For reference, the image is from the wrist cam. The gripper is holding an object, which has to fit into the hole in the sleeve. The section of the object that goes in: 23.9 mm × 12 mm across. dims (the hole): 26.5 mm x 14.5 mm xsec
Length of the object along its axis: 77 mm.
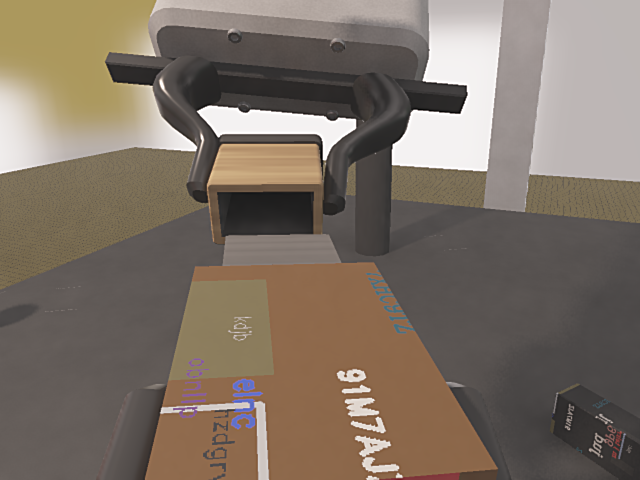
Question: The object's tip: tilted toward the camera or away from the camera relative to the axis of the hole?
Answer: away
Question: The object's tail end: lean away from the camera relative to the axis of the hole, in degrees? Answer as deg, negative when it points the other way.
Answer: -12
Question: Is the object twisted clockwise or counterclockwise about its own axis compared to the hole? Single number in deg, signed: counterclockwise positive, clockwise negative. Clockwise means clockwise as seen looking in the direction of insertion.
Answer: -2
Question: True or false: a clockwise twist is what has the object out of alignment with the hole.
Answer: True
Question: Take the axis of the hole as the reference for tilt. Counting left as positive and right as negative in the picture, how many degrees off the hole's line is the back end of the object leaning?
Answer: -4°
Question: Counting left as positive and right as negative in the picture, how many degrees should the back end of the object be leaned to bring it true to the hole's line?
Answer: 4°
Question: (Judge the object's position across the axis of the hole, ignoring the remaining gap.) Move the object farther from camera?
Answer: Yes
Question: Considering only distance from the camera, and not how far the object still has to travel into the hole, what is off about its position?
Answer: It is too close to the camera
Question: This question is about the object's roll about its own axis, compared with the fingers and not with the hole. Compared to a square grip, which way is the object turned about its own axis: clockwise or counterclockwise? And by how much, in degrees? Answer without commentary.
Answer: clockwise, 1°
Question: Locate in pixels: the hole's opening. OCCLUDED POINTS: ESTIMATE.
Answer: (266, 214)
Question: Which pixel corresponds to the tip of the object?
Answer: (277, 257)
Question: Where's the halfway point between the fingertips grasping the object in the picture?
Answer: (305, 398)
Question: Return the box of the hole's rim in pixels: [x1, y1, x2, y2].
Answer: [216, 191, 313, 237]
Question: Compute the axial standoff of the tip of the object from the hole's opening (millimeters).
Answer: 24.6 mm
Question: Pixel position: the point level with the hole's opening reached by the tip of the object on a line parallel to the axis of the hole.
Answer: (279, 208)
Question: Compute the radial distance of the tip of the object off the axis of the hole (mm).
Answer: 4.4 mm
